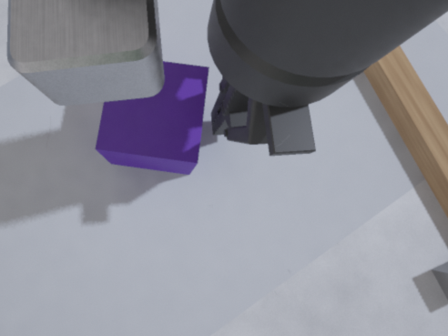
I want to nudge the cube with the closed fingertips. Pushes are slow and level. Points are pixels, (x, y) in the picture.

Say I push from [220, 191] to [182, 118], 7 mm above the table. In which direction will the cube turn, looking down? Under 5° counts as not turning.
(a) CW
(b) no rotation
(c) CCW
c
